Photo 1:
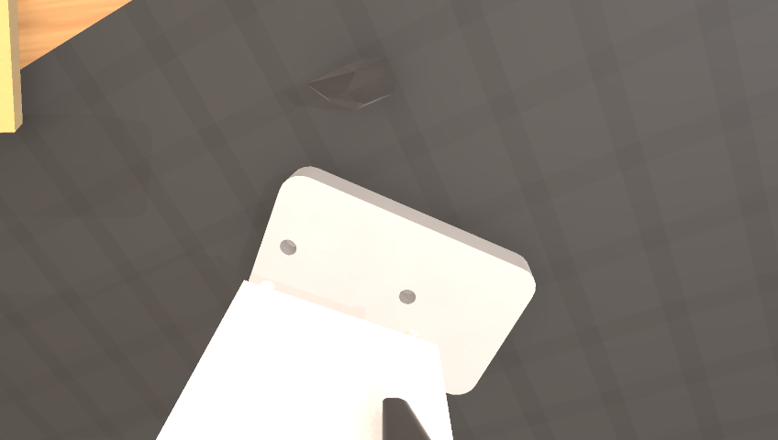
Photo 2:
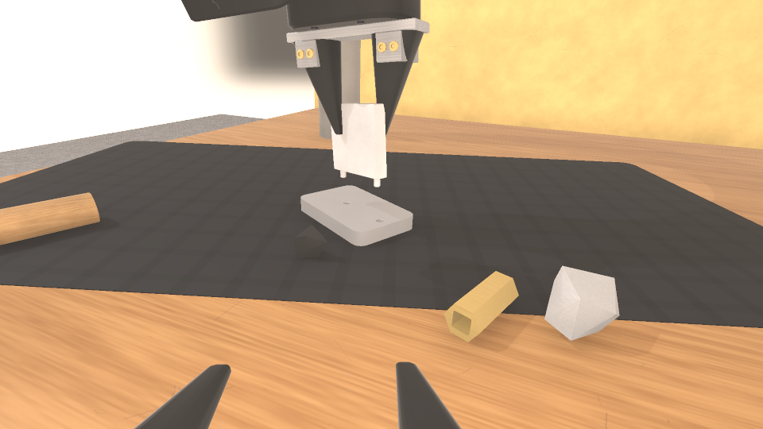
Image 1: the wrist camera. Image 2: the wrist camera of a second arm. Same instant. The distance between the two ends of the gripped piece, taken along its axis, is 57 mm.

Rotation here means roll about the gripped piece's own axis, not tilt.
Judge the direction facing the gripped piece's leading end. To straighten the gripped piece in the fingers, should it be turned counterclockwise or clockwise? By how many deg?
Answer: 23° clockwise
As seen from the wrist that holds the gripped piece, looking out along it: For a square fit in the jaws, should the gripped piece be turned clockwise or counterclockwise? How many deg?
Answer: 23° counterclockwise
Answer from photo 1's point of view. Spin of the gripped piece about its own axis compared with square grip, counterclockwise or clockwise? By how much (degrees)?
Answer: 23° clockwise
